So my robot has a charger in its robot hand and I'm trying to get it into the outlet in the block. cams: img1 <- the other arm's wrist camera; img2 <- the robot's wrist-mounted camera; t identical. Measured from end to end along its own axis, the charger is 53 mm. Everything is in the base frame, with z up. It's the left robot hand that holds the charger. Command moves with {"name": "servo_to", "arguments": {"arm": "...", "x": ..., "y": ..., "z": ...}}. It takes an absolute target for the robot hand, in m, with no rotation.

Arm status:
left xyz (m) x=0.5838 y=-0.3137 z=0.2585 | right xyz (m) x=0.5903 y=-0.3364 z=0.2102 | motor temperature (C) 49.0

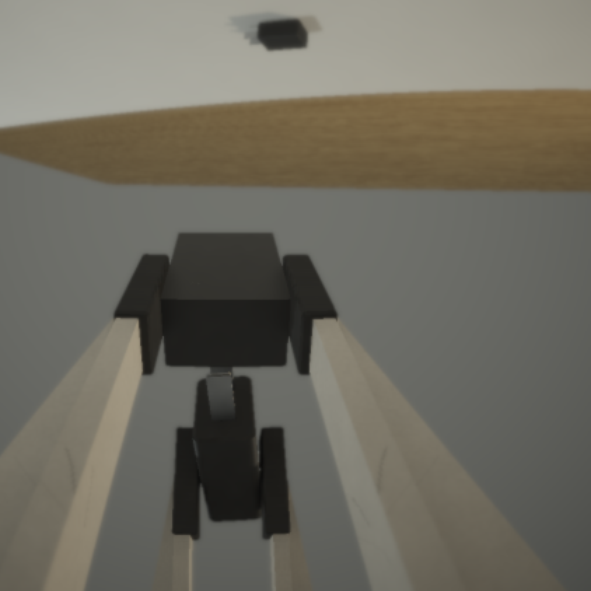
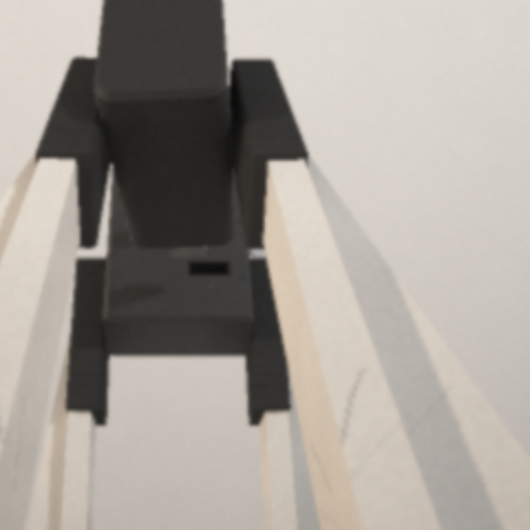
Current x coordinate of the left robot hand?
0.5838
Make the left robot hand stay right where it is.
{"name": "servo_to", "arguments": {"arm": "left", "x": 0.5838, "y": -0.3137, "z": 0.2585}}
